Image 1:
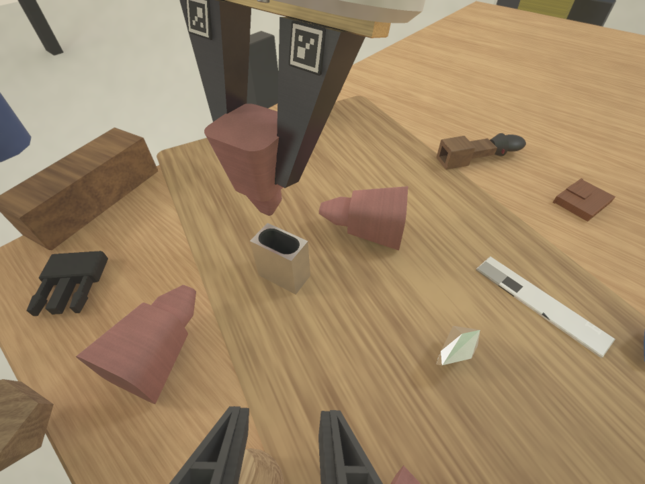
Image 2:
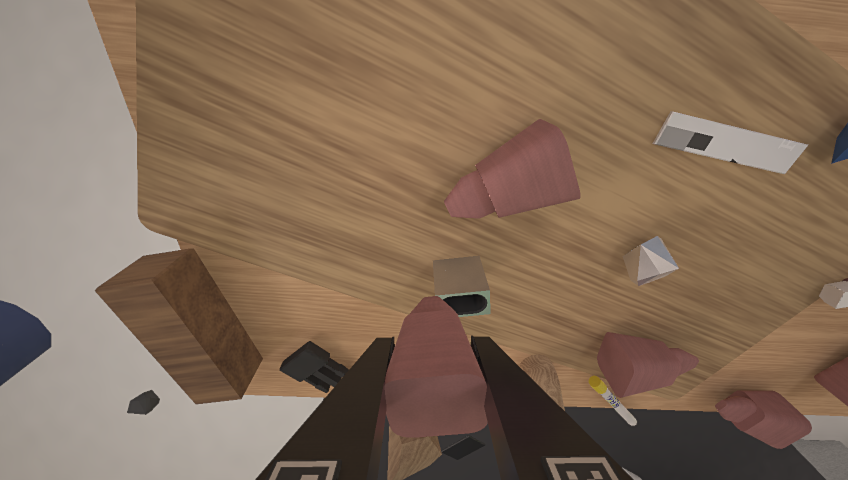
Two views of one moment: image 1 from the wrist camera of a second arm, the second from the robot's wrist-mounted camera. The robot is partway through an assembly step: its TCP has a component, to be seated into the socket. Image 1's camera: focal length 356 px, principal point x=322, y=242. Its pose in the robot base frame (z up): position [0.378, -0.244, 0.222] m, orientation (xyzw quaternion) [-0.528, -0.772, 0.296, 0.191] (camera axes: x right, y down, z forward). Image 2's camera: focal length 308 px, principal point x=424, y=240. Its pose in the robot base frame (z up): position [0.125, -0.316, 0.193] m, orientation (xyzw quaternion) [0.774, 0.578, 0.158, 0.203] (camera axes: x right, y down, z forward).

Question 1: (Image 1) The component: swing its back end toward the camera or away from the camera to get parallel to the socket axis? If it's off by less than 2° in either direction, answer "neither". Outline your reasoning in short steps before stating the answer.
If it were straight, the component would be seen about 47° from end-on
It's seen about 47° from end-on
Its back end leans 47 - 47 = 0°
Answer: neither
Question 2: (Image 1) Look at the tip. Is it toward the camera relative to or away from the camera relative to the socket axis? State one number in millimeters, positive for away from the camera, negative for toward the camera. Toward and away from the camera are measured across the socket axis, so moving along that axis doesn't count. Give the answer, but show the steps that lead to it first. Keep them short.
Image 1: tip at x=266, y=211, socket at x=278, y=241
Image 2: tip at x=431, y=299, socket at x=463, y=305
Let g be the gap along the axis, d the offset away from image 1's camera, and s the offset to the right in image 1
s ≈ -4.5 mm
In image 1 it looks 20.3 mm out along the axis: 0.67 g + 0.74 d + 0.01 s = 20.3
In image 2 it looks -5.5 mm out along the axis: 0.67 g - 0.57 d - 0.47 s = -5.5
Solving: g = 6.8 mm, d = 21.3 mm
Answer: 21.3
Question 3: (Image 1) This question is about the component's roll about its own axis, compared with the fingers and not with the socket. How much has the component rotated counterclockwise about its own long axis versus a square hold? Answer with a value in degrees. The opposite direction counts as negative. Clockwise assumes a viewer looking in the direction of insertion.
7
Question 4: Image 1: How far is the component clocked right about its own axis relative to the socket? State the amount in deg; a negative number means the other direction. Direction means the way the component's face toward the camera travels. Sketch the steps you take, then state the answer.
Across its tip, its midline runs from x=260, y=208 to x=272, y=214
Matched to the socket, that would run from x=260, y=208 to x=272, y=214
So it's rolled about 0°
Answer: 0
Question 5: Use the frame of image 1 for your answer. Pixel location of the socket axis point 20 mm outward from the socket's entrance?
x=275, y=218
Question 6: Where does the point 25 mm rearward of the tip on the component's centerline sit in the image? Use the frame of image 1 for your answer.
x=260, y=181
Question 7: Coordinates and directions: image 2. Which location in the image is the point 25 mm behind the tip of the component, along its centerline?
x=432, y=334
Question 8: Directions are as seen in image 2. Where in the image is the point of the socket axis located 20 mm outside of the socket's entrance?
x=467, y=330
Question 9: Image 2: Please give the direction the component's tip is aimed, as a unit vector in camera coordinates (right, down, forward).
[-0.01, -0.50, 0.87]
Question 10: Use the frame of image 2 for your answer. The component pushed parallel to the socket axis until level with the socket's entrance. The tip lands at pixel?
x=430, y=292
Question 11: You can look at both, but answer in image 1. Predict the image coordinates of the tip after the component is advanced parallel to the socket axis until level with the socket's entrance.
x=267, y=218
